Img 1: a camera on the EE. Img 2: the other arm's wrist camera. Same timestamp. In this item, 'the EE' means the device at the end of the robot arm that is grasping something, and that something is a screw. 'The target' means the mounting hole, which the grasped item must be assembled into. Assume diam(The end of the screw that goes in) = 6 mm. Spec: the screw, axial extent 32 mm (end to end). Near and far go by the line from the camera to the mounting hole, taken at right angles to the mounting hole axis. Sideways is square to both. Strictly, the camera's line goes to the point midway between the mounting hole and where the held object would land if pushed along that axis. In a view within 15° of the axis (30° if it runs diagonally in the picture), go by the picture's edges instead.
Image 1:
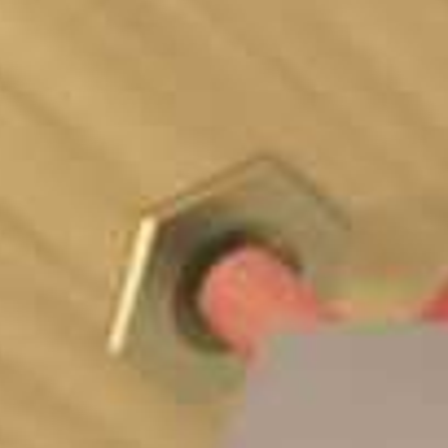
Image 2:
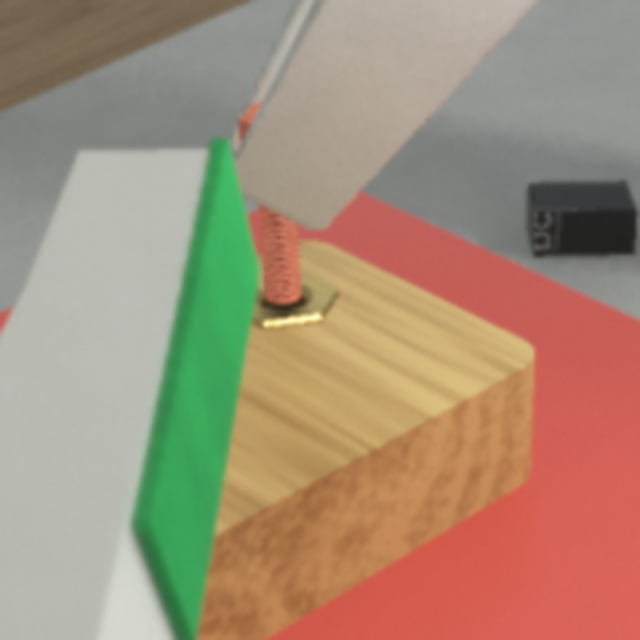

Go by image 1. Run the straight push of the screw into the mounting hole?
Yes. It's lined up and straight, so guide it straight in.
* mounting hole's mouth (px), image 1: (237, 288)
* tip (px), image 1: (239, 289)
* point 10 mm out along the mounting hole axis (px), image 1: (319, 361)
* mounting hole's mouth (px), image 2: (283, 296)
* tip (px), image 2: (282, 295)
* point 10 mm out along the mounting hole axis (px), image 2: (280, 240)
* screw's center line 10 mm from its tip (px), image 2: (280, 239)
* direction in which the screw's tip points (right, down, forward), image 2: [-0.03, 0.86, 0.50]
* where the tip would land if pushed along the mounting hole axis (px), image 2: (282, 296)
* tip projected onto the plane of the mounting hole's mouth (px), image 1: (238, 288)
